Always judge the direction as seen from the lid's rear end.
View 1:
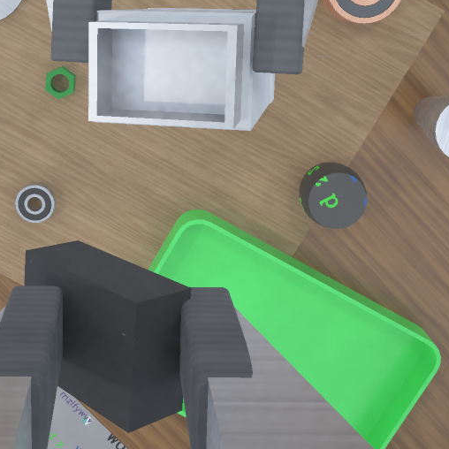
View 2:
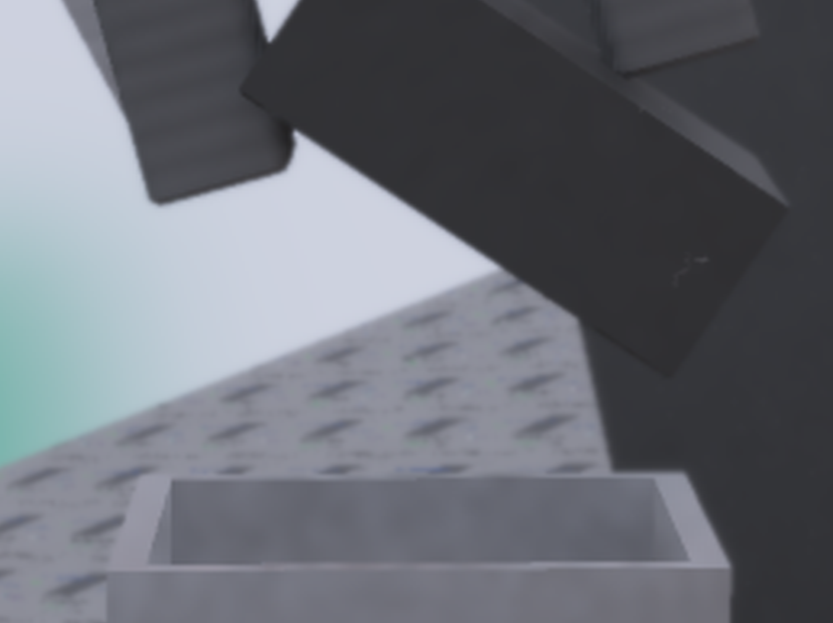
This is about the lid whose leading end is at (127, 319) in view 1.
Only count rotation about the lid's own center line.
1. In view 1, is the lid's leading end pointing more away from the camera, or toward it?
Away

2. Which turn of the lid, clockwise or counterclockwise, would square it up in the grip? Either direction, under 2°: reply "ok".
Counterclockwise

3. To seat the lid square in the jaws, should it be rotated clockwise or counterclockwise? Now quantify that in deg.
Counterclockwise, 4°
